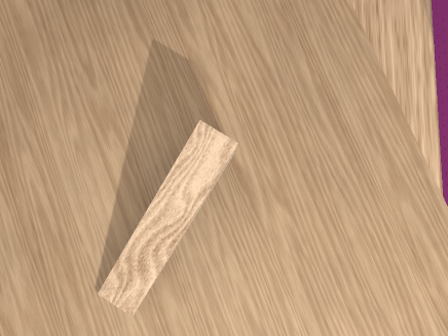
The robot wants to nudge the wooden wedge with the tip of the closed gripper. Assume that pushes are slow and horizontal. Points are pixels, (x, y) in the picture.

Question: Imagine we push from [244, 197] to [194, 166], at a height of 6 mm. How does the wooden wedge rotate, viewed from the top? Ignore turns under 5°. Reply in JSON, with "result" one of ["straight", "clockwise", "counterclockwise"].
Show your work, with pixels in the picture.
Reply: In the picture, it goes mostly left.
The center of mass is at [181, 198].
The push's line passes above the center of mass.
Pushing left, above the center of mass, turns it counterclockwise.
Answer: {"result": "counterclockwise"}
